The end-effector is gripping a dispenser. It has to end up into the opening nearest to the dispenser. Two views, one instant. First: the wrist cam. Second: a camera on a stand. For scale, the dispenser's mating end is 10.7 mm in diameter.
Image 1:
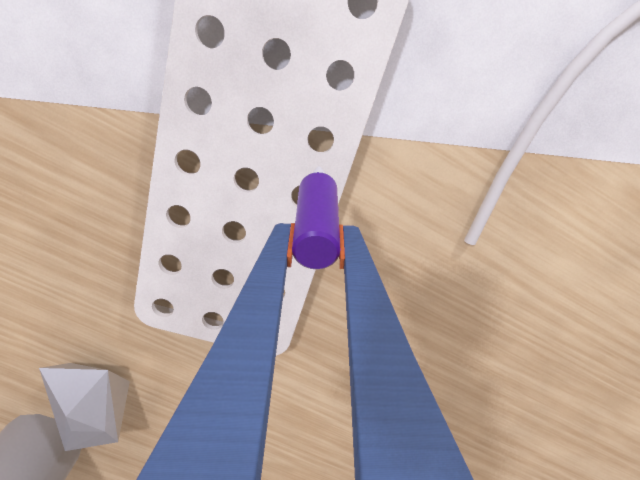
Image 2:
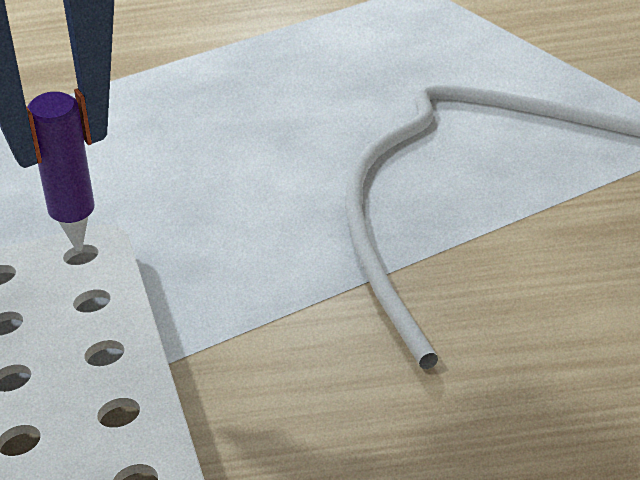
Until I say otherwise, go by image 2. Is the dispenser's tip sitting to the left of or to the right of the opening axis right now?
Right
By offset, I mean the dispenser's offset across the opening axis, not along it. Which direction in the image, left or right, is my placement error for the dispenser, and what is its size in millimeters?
Right, 0.7 mm
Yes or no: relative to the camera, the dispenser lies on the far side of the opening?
No
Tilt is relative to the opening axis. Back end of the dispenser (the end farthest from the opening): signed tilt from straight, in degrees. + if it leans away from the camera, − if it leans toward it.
-11°
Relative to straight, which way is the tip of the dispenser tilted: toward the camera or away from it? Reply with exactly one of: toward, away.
away
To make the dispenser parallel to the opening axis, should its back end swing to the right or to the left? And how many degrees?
3° left
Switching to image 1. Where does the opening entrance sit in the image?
[320, 140]
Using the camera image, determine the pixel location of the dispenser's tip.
[319, 168]
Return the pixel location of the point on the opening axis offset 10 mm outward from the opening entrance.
[320, 143]
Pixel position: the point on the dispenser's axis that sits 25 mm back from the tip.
[317, 200]
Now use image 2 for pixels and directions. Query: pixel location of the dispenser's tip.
[79, 248]
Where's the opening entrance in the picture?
[104, 353]
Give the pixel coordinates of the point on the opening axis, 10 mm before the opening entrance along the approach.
[98, 329]
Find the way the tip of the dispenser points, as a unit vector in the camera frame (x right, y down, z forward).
[-0.02, 0.71, 0.70]
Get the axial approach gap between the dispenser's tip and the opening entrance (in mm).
44.3
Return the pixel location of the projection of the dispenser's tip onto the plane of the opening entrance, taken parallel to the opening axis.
[108, 358]
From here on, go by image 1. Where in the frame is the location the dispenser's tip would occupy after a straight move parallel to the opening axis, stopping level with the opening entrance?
[320, 147]
